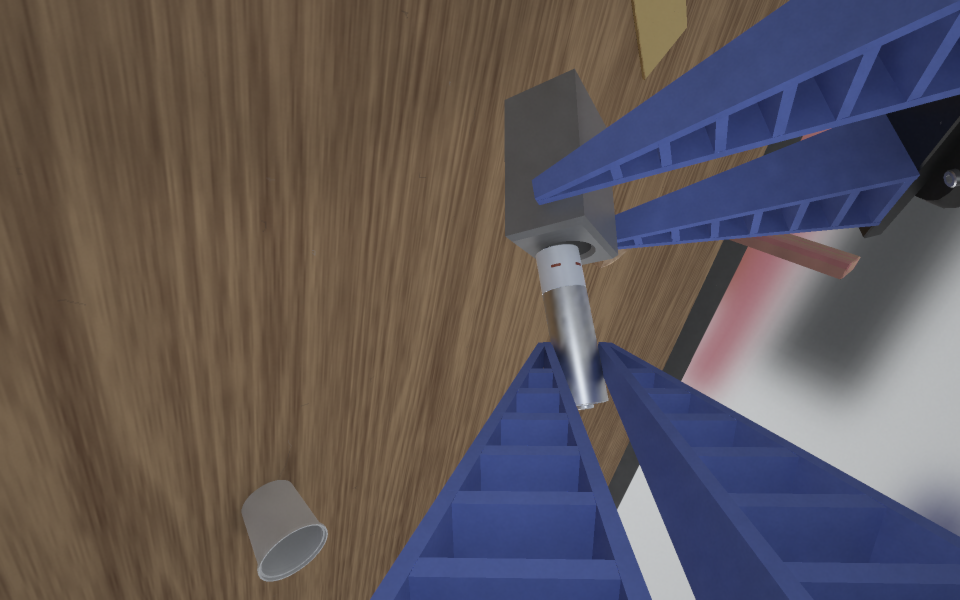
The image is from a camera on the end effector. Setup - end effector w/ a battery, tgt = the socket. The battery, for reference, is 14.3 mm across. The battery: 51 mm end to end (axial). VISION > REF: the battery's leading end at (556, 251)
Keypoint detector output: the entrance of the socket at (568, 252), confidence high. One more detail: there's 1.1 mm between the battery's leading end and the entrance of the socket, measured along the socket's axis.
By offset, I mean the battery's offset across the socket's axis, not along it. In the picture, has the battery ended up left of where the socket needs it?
Yes
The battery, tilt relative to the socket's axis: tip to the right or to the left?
left
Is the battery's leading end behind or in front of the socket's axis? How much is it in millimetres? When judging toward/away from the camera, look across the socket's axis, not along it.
in front, 3.8 mm
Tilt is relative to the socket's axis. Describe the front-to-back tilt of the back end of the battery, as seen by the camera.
Leaning away from the camera
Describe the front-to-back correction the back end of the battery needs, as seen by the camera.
Leaning toward the camera
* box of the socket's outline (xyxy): [545, 242, 591, 260]
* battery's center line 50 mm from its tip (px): (585, 404)
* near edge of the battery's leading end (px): (556, 244)
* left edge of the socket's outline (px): (545, 253)
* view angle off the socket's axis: 67 deg
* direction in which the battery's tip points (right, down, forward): [-0.14, -0.96, 0.23]
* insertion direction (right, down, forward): [0.01, -0.96, 0.29]
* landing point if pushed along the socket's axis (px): (556, 248)
